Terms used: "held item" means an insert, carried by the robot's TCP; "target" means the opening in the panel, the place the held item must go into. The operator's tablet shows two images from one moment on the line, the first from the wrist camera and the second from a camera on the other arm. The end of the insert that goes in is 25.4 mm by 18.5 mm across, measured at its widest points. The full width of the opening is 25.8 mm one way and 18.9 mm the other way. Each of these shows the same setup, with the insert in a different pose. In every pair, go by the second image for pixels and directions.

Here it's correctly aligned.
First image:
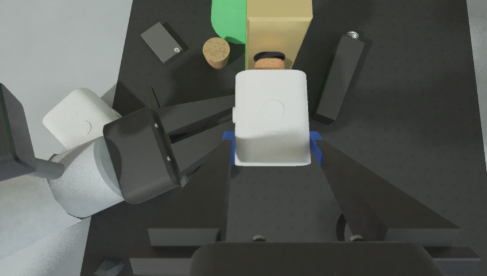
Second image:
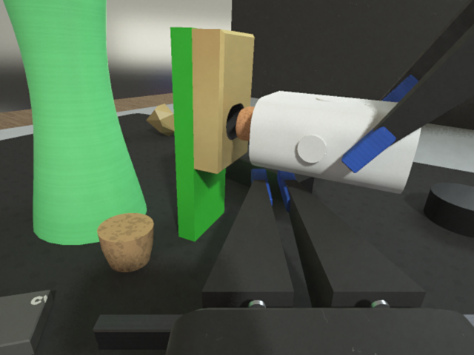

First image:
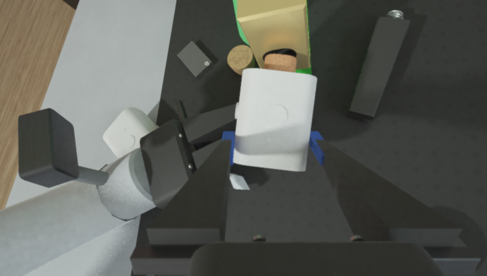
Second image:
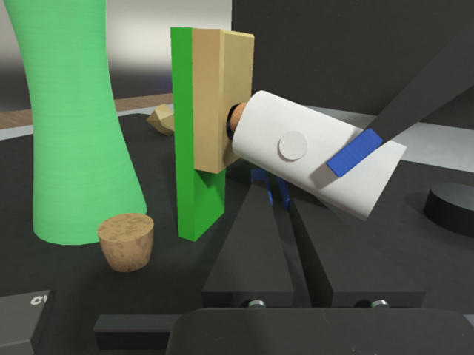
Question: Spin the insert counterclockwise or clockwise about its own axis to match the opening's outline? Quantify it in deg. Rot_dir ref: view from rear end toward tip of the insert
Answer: Counterclockwise, 18 deg
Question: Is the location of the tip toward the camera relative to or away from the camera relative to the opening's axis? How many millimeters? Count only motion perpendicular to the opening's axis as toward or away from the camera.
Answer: Away, 1.0 mm
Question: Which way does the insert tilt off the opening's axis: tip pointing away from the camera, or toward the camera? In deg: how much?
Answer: Away, 7 deg
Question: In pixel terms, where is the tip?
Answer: (241, 118)
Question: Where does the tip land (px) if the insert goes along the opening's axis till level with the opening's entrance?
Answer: (237, 117)
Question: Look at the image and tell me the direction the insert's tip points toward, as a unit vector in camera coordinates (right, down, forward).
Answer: [-0.79, -0.45, 0.41]
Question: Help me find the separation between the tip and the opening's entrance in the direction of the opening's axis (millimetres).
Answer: 2.9 mm

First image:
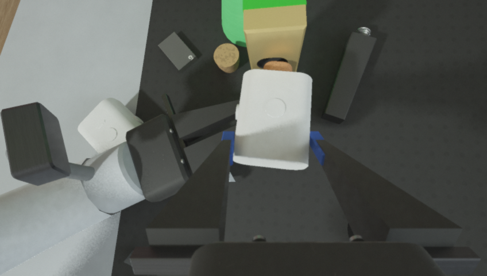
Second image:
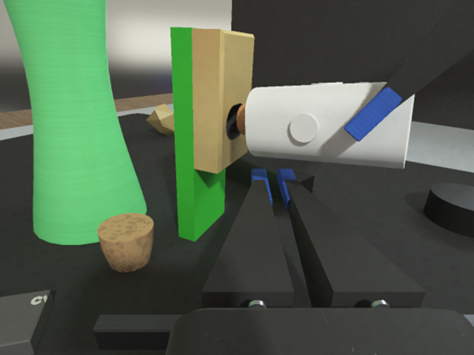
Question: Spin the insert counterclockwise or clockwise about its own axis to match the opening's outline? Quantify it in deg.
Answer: Counterclockwise, 4 deg
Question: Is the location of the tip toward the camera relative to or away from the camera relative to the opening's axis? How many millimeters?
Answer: Away, 4.6 mm
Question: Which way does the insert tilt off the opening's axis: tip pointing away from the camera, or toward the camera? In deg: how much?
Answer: Away, 8 deg
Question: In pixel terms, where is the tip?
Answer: (246, 119)
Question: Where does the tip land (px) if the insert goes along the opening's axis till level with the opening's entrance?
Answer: (239, 118)
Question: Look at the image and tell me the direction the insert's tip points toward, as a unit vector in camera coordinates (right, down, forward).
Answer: [-0.86, -0.11, 0.50]
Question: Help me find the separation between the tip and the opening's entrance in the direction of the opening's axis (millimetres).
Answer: 4.8 mm
